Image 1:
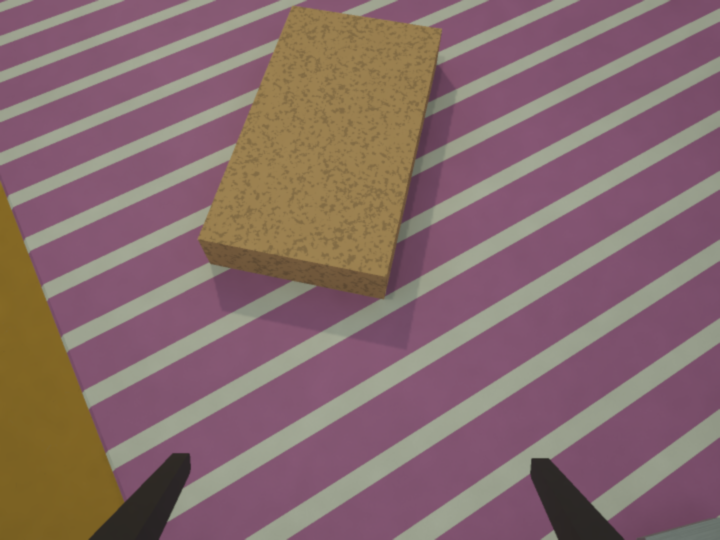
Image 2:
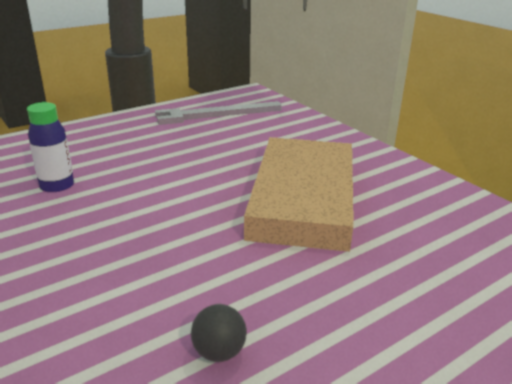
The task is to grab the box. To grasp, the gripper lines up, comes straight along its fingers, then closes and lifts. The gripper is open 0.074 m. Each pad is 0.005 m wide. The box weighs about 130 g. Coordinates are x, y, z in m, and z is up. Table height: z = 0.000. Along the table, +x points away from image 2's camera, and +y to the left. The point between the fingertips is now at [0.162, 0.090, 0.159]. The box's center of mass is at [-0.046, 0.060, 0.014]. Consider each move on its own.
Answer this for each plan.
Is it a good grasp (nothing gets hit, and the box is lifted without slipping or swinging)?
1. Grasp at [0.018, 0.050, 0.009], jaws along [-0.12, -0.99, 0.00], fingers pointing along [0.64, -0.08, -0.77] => No.
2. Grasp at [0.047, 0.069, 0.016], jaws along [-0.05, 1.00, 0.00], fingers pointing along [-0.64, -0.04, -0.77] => No.
